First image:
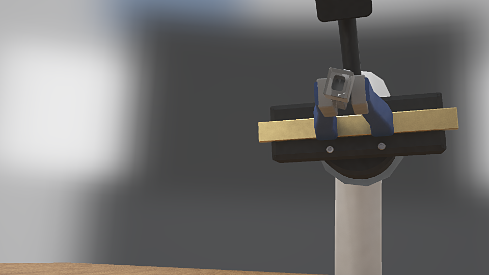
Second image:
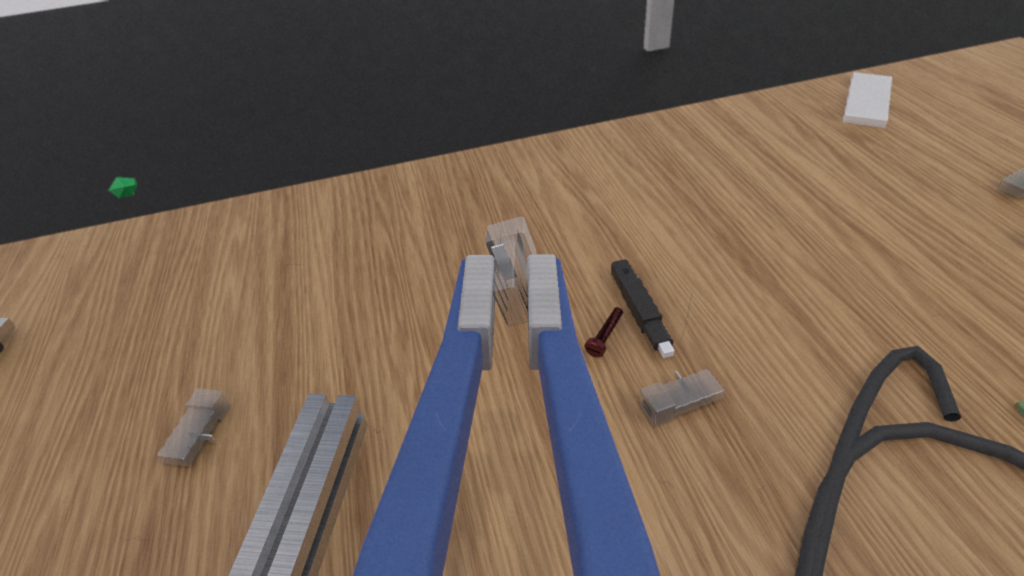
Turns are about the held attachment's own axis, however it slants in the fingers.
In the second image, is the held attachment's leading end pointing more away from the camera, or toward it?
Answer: Away
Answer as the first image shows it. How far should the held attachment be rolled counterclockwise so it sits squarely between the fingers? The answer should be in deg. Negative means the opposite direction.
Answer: 17.5
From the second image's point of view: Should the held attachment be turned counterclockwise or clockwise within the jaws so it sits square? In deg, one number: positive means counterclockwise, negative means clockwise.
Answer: -17.5
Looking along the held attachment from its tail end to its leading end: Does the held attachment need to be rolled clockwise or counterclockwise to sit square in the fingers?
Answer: Clockwise
